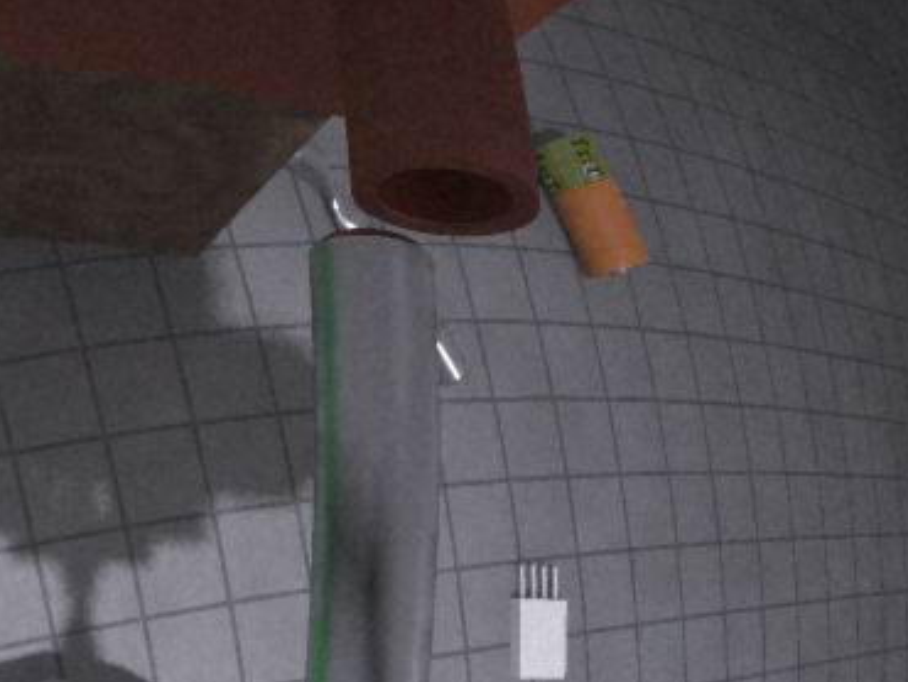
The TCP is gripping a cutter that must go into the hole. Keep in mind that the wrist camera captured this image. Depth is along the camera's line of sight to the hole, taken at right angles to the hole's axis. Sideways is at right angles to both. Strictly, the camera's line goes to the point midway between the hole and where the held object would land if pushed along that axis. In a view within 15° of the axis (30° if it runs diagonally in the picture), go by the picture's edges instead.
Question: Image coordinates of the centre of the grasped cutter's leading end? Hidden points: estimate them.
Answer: (370, 246)
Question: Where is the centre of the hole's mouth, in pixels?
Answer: (446, 200)
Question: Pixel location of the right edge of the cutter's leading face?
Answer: (419, 248)
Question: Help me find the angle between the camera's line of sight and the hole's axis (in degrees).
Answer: 65°
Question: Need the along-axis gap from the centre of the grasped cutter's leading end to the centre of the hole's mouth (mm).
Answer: 3.6 mm
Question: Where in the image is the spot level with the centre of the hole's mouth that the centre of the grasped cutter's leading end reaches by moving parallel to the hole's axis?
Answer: (368, 214)
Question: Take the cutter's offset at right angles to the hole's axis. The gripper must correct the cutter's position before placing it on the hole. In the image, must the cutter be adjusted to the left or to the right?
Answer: To the right
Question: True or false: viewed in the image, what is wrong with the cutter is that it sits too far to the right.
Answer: False
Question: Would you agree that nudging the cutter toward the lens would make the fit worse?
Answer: No
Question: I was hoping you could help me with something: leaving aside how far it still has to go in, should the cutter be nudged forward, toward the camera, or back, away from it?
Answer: forward
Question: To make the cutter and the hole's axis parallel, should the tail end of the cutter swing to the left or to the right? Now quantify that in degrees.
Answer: Left, 1°
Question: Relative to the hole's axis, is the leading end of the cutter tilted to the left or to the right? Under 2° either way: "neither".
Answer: neither
